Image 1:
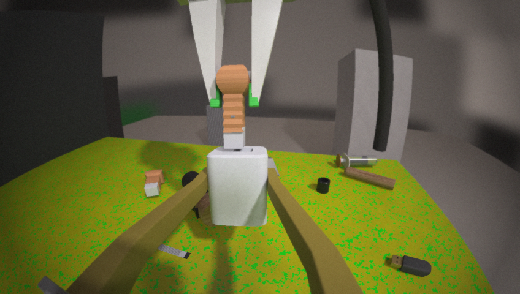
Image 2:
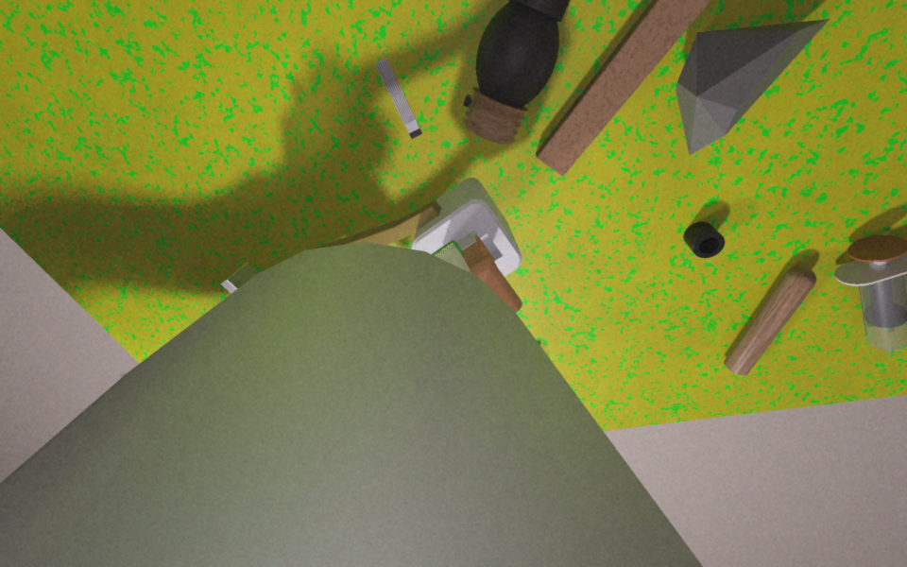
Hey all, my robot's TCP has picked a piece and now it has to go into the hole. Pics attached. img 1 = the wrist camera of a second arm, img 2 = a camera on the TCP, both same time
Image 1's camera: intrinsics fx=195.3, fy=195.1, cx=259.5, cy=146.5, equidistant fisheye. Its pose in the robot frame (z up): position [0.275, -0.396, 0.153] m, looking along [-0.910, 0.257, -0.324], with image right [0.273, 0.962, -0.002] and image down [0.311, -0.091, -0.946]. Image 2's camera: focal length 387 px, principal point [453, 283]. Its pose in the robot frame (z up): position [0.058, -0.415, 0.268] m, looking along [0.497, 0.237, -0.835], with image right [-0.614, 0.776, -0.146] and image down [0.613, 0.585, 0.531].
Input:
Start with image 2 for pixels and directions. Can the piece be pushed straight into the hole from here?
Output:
No. Shift the piece 5.8 mm right and 3.8 mm farther from the camera. Then guide it straight in.
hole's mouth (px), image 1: [243, 149]
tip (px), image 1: [235, 146]
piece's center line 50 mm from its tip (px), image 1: [234, 80]
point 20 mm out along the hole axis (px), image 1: [243, 123]
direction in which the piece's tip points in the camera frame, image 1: [0.00, 0.99, 0.14]
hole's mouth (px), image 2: [477, 256]
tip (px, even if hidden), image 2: [465, 252]
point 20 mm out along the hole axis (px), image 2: [480, 273]
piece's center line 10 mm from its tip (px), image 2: [465, 260]
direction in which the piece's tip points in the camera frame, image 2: [-0.01, -0.44, 0.90]
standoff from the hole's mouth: 2.4 mm
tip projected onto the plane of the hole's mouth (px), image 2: [465, 250]
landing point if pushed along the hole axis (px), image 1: [235, 150]
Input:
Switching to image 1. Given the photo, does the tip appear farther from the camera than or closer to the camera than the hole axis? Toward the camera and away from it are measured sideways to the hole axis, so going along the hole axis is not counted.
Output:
closer
